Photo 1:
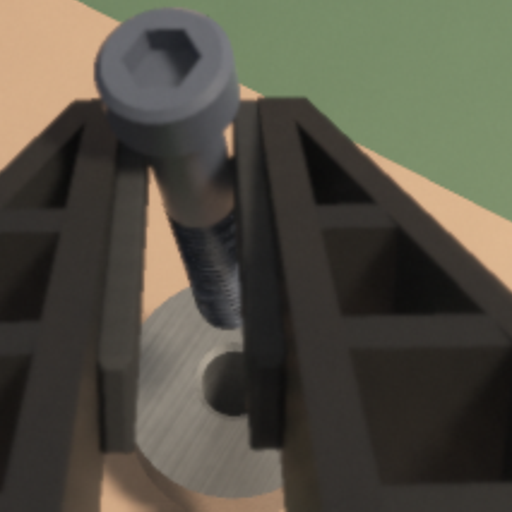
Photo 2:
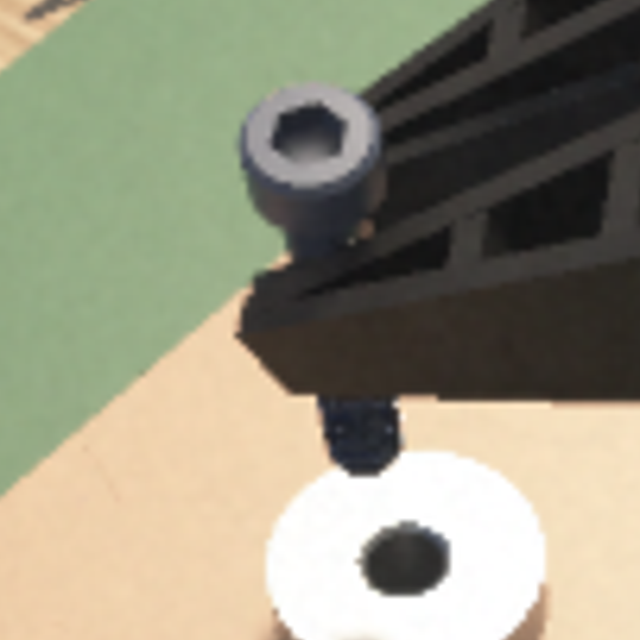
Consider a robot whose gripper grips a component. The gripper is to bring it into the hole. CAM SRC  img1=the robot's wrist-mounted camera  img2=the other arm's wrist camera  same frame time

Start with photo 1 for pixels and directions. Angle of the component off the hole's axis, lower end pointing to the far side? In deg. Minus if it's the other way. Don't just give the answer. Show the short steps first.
If it were straight, the component would be seen about 25° from end-on
It's seen about 25° from end-on
Its top leans 25 - 25 = 0°
=> 0

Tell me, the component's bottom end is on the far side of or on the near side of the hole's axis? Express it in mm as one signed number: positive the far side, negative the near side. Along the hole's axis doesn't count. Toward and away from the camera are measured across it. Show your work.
Photo 1: lower end at [229, 299], hole at [234, 380]
Photo 2: lower end at [365, 446], hole at [405, 560]
Let g be the gap along the axis, d the offset away from photo 1's camera, and s the offset to the right in photo 1
s ≈ 0.1 mm
In photo 1 it looks 5.6 mm out along the axis: 0.37 g + 0.93 d = 5.6
In photo 2 it looks 7.3 mm out along the axis: 0.6 g + 0.18 d + 0.78 s = 7.3
Solving: g = 11.6 mm, d = 1.4 mm
=> 1.4
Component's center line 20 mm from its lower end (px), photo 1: [190, 160]
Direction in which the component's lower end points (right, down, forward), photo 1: [0.12, 0.65, 0.75]
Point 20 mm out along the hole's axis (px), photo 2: [377, 363]
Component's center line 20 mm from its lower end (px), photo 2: [330, 255]
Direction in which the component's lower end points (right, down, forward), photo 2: [0.02, 0.41, 0.91]
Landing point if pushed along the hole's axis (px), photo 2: [382, 558]
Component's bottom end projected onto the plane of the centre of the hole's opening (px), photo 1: [233, 362]

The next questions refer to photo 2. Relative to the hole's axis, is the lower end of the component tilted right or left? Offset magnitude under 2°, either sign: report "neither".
neither
